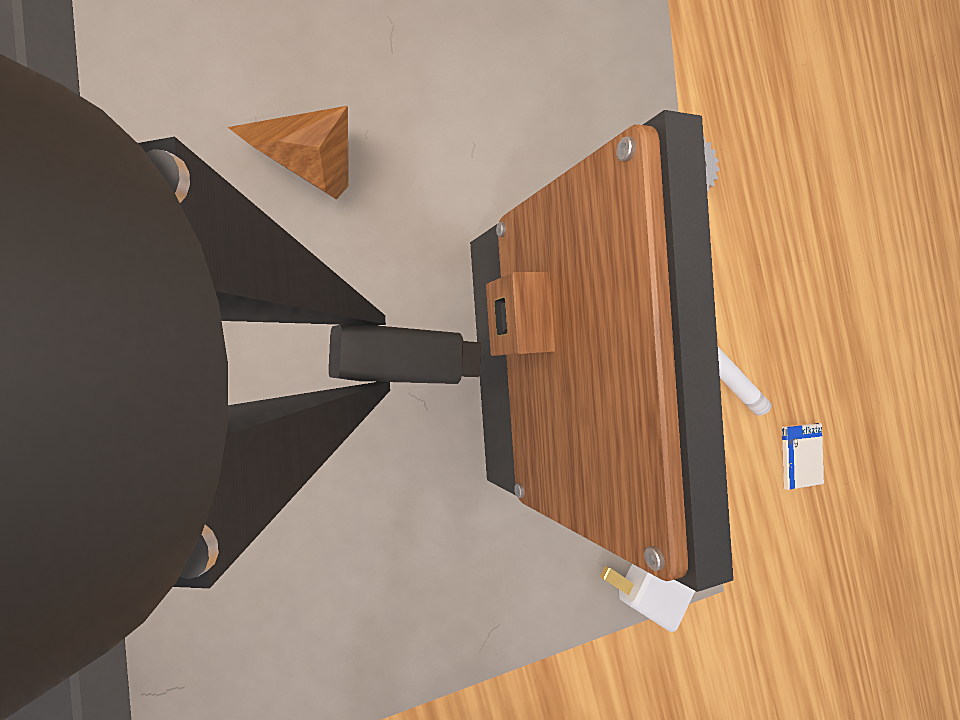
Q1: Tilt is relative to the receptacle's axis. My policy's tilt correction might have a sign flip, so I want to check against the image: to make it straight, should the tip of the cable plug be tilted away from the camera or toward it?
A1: The tip should be tilted toward the camera.
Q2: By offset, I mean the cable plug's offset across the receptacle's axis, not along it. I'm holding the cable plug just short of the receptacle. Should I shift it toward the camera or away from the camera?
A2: I should shift it away from the camera.
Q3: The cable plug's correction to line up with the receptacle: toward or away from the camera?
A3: Away
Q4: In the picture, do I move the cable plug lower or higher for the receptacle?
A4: Move it higher in the picture.
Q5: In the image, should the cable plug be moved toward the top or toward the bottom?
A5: Top
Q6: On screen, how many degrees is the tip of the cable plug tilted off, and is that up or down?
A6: 7°, down
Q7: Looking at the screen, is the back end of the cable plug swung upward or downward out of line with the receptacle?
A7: upward
